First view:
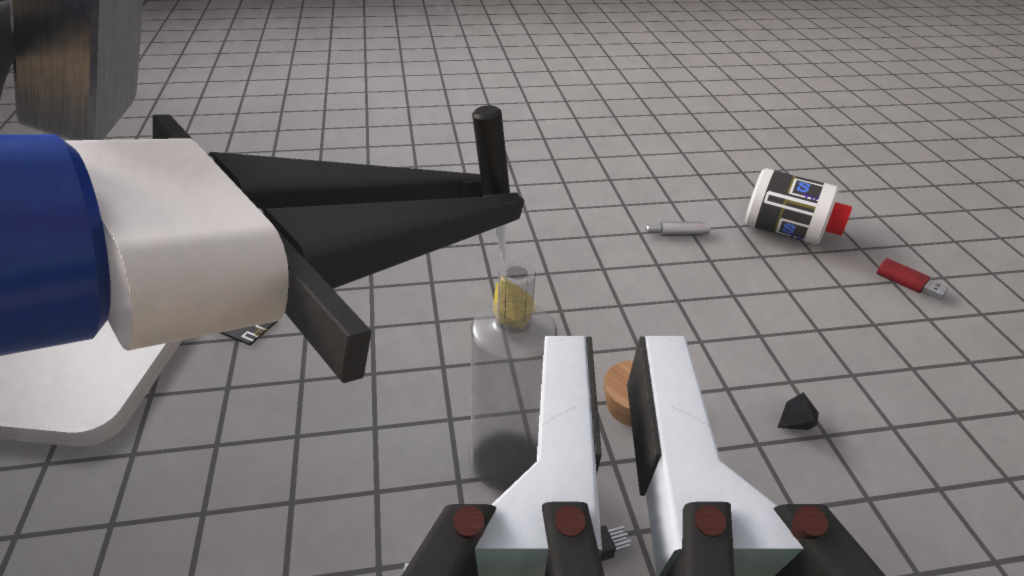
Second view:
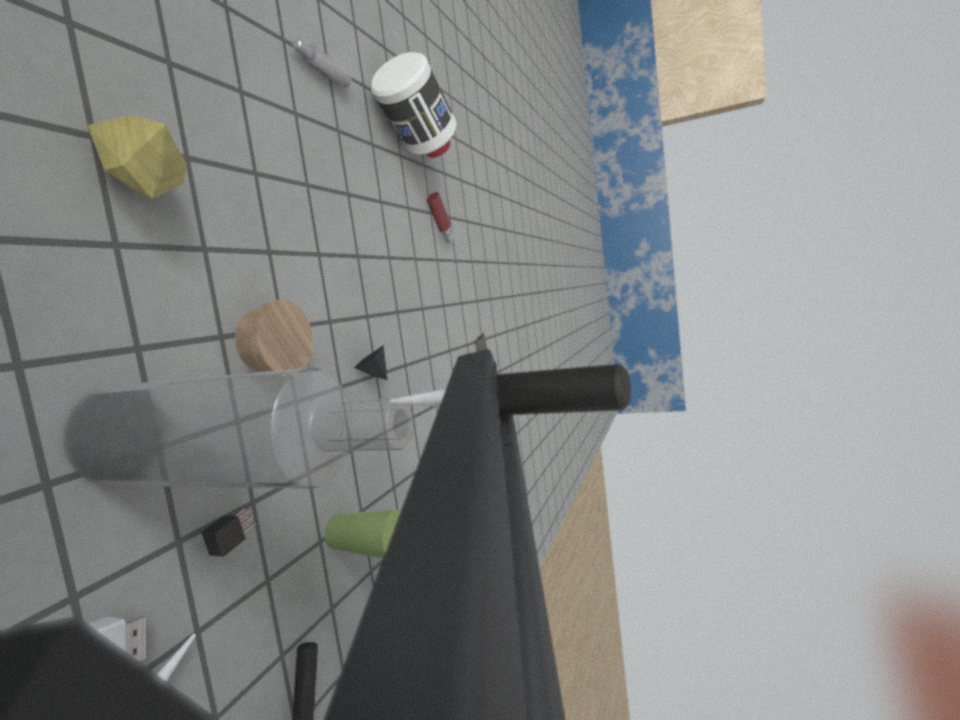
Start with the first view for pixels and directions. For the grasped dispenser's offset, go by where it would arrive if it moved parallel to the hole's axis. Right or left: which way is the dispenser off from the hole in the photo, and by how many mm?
Left, 5 mm

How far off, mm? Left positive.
5 mm

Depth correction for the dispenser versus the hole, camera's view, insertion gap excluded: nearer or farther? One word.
nearer

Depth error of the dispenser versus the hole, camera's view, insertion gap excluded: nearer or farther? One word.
farther

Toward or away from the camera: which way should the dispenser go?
Toward the camera

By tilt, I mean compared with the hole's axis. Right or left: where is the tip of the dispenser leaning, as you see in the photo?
right

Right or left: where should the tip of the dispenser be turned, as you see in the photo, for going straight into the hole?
left

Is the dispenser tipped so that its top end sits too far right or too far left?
left
